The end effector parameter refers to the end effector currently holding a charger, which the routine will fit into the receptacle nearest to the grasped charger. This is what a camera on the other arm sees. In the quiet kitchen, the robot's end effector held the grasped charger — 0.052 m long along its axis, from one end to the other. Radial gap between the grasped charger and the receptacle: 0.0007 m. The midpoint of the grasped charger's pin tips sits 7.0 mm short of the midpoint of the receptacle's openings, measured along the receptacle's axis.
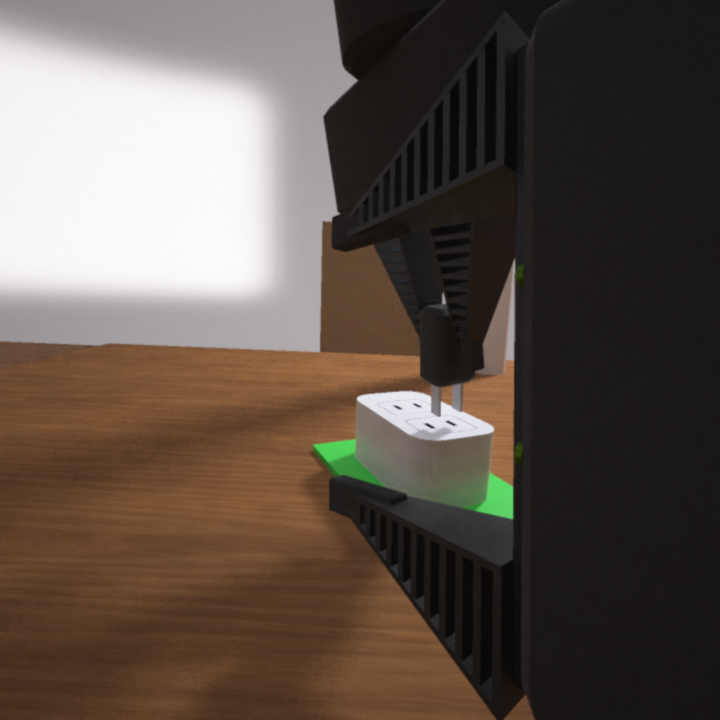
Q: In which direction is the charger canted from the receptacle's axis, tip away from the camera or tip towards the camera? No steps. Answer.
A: Away
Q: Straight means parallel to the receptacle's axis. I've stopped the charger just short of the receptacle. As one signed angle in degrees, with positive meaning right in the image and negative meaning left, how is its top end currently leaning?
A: -3°
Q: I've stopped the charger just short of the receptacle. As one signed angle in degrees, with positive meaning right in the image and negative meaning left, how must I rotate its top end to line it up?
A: 3°
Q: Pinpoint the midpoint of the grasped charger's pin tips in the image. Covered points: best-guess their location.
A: [446, 412]
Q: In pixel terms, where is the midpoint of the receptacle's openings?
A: [440, 424]
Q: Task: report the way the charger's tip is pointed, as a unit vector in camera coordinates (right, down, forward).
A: [0.03, 0.96, 0.26]
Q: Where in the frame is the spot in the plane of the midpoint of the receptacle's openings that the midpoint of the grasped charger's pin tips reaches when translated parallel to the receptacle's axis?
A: [445, 426]
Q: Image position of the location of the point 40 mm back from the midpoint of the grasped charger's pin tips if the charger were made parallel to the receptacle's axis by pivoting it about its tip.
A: [452, 331]
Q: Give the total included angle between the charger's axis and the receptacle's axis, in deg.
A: 6 degrees
